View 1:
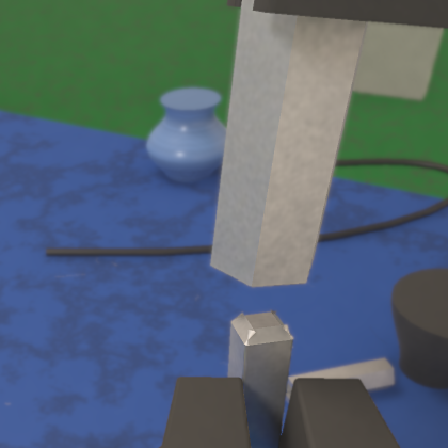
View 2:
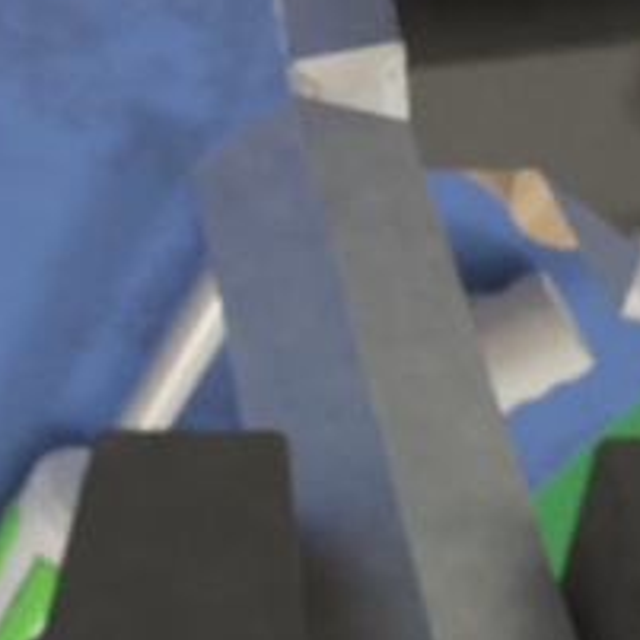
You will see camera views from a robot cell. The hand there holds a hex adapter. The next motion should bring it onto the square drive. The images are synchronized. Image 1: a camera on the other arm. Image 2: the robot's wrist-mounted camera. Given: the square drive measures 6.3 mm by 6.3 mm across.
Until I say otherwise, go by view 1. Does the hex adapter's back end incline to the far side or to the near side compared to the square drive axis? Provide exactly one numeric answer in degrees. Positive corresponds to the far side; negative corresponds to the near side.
-1
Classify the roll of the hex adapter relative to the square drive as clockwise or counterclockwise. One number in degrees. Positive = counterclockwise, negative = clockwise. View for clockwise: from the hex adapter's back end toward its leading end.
0
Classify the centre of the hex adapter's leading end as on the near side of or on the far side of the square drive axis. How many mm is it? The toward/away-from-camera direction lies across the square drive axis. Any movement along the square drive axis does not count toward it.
3.5 mm to the far side
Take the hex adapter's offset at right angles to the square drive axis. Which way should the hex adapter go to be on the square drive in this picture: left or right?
right
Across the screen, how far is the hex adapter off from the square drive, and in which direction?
0.7 mm to the left
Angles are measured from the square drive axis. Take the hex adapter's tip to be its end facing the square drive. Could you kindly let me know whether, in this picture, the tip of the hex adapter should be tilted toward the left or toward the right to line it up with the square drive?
The tip should be tilted toward the right.
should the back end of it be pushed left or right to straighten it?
left
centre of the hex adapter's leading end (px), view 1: (262, 264)
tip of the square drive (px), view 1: (262, 320)
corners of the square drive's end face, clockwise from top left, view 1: (236, 312), (275, 307), (289, 327), (249, 333)
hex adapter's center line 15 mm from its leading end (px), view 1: (283, 141)
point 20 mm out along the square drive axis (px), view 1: (277, 159)
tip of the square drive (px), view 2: (353, 109)
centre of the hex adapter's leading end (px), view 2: (304, 185)
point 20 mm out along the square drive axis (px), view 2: (409, 373)
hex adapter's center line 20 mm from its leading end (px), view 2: (371, 449)
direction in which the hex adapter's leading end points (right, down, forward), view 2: [-0.03, -0.73, 0.68]
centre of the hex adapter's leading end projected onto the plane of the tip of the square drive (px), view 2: (291, 112)
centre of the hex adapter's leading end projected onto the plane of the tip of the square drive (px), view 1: (258, 306)
